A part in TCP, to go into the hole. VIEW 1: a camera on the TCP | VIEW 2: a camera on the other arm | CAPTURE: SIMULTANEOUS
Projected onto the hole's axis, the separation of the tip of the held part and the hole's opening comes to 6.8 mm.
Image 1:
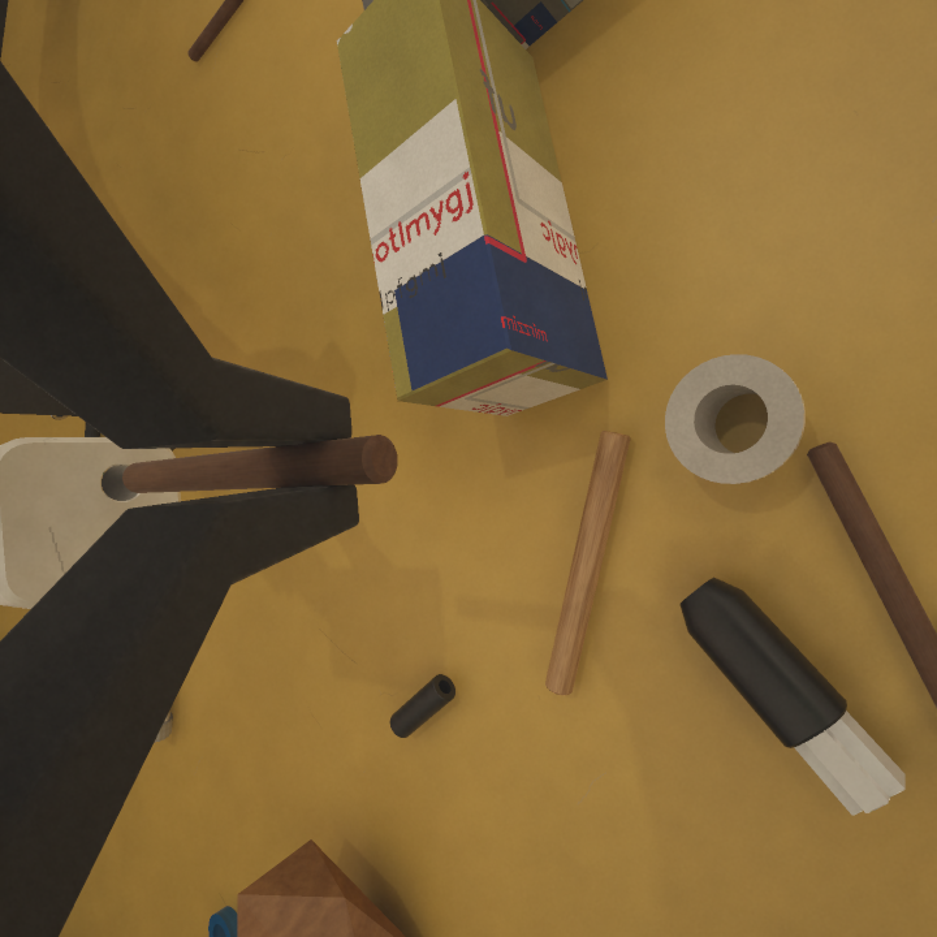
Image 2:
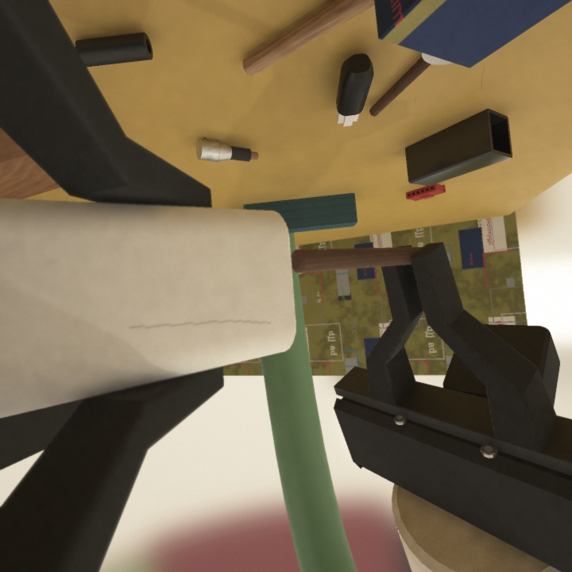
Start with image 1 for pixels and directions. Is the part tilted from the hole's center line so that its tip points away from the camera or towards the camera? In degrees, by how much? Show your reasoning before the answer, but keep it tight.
If it were straight, the part would be seen about 23° from end-on
It's seen about 22° from end-on
Its back end leans 23 - 22 = 1° towards the camera, so its tip points away from the camera
Answer: Away, 1°

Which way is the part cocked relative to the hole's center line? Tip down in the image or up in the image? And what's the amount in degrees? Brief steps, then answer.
Tip at (137, 478)
50 mm back along its center line: (294, 465)
If it were straight, that would be at (293, 442)
The difference has a component of 23.4 px down in the image
At about 7.29 px/mm, that's 23.4 / 7.29 = 3.2 mm
Its back end leans asin(3.2 / 50) = 4° that way, so its tip points up in the image
Answer: Up, 4°

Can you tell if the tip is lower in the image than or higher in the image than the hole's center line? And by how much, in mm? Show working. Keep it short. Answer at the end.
Tip at (137, 478), hole at (122, 482)
Gap along the axis ≈ 6.8 mm
Pushed straight in, it lands at (122, 481)
Its miss has a component of 1.3 px up in the image
Scale that way ≈ 5.06 px/mm
Offset = 1.3 / 5.06 = 0.3 mm
Answer: Higher, 0.3 mm
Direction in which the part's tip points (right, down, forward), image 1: [-0.79, 0.05, 0.61]
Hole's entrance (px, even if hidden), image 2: (271, 262)
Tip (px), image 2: (295, 261)
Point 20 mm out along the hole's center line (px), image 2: (333, 259)
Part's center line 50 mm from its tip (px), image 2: (407, 255)
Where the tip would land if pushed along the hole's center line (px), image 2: (271, 262)
